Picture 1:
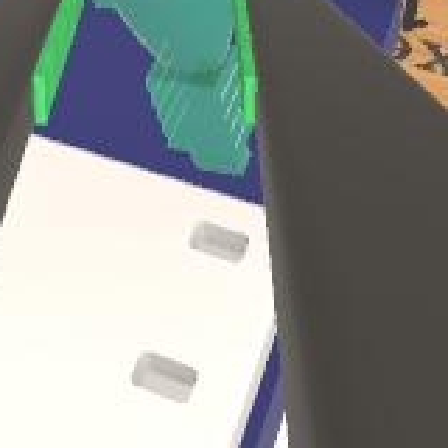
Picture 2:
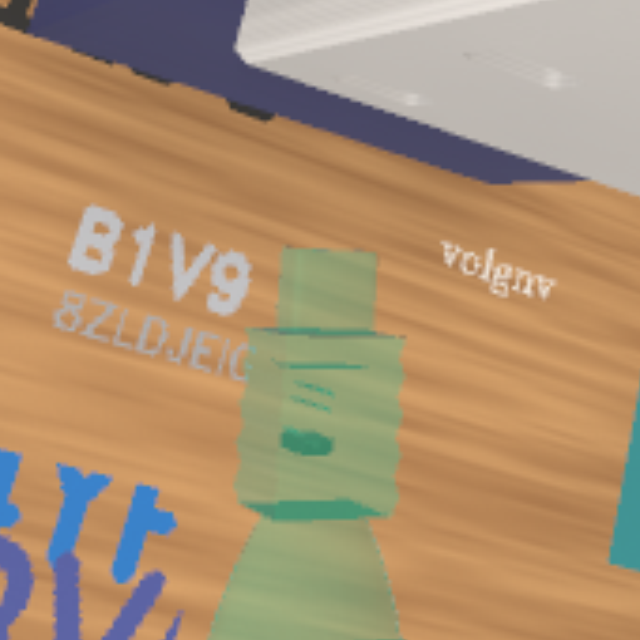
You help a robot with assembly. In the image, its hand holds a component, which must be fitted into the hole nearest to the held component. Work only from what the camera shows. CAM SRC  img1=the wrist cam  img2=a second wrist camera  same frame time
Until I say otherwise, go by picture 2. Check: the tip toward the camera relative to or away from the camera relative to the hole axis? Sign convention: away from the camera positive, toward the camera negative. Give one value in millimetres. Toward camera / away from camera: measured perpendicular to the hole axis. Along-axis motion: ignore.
5
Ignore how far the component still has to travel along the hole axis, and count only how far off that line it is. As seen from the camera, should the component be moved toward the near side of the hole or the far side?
near
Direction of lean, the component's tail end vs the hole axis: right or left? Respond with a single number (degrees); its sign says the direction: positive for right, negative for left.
10
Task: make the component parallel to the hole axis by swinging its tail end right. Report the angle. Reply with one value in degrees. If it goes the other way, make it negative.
-10
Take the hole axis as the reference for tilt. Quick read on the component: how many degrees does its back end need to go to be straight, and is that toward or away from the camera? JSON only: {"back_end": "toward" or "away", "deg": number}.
{"back_end": "toward", "deg": 6}
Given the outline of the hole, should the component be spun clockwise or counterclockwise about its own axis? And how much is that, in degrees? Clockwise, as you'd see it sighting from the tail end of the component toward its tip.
clockwise, 1°
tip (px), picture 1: (223, 161)
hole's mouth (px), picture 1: (219, 241)
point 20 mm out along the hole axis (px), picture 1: (214, 170)
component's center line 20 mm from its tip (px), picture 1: (194, 73)
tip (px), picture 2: (330, 249)
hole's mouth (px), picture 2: (385, 90)
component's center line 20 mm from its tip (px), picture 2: (315, 479)
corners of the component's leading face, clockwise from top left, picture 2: (281, 247), (358, 250), (378, 252), (300, 248)
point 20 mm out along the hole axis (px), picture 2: (336, 307)
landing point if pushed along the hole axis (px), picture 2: (365, 97)
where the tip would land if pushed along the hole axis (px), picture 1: (226, 213)
